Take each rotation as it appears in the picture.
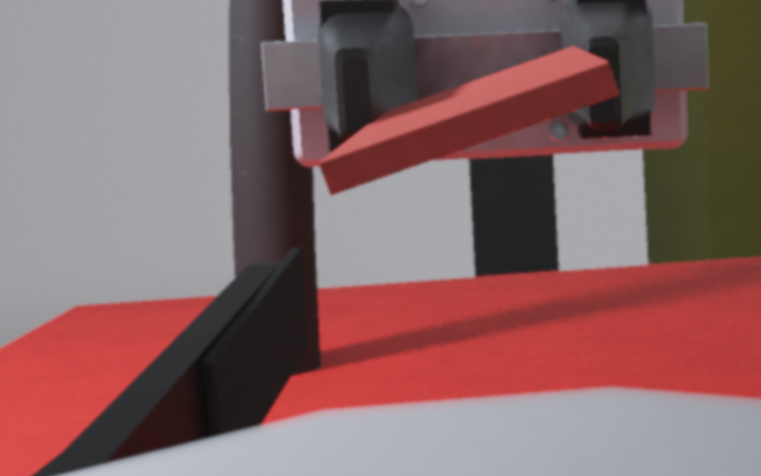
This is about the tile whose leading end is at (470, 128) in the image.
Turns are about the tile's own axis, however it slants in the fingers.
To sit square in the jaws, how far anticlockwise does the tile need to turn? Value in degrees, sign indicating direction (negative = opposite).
-17

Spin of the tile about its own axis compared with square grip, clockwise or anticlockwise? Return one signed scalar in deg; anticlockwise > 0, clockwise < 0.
17
